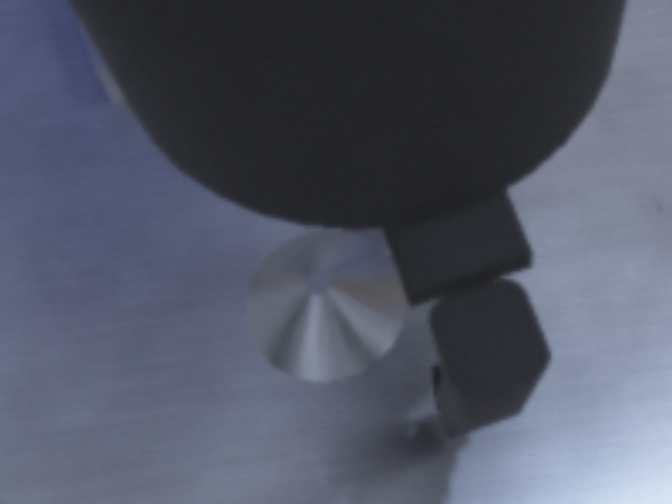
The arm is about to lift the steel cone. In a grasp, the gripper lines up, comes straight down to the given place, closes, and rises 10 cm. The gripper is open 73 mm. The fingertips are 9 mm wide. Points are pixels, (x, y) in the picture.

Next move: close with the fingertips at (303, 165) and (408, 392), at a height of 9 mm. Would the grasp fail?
Yes.
